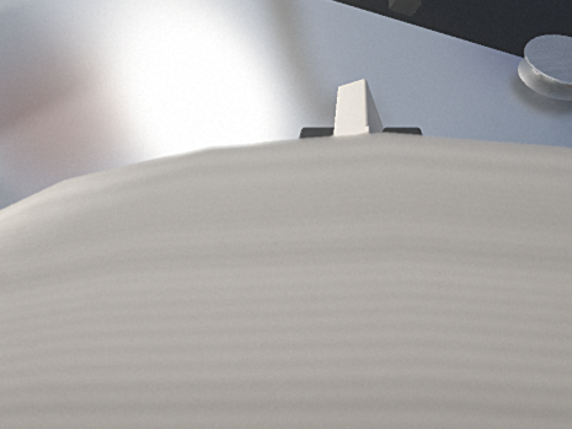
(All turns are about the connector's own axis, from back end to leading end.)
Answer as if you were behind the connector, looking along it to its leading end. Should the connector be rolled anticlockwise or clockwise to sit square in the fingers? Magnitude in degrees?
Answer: 19 degrees clockwise

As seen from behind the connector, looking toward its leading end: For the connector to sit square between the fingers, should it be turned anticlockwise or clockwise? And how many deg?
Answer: 19 degrees clockwise

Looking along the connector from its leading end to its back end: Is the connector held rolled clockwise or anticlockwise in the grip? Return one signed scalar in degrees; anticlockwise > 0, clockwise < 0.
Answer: -19
